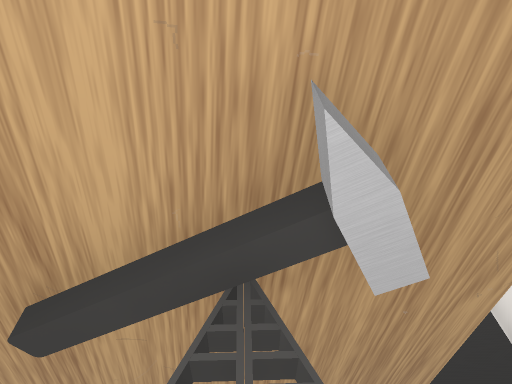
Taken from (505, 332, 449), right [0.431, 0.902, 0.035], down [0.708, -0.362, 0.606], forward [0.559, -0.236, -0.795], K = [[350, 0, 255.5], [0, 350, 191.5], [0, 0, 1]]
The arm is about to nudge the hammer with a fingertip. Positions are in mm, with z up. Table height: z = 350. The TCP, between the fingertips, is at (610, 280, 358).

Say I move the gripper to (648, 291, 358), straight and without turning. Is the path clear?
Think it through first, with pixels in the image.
Path of the gripper's tip: (243, 286) to (302, 323)
Height above the table: 8 mm to 8 mm
Nothing is in the way.
Answer: Yes.

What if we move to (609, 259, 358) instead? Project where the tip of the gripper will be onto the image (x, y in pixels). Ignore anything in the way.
(198, 299)

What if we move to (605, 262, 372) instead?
(195, 320)
